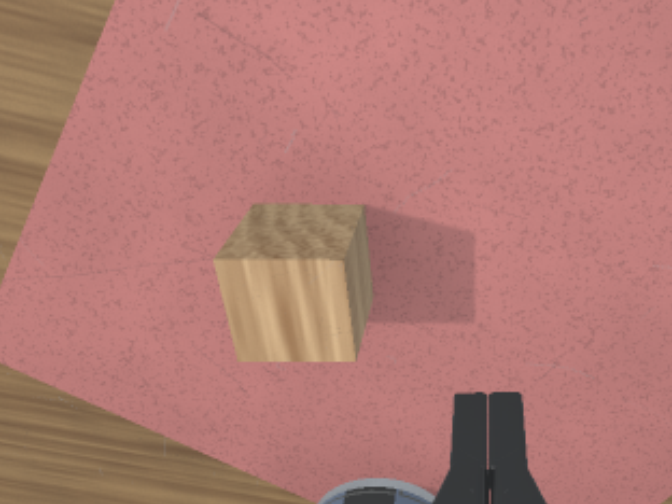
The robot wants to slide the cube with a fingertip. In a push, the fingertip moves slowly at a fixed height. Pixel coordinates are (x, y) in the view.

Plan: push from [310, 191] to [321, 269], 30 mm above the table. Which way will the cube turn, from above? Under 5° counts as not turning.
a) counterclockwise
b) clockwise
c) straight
b
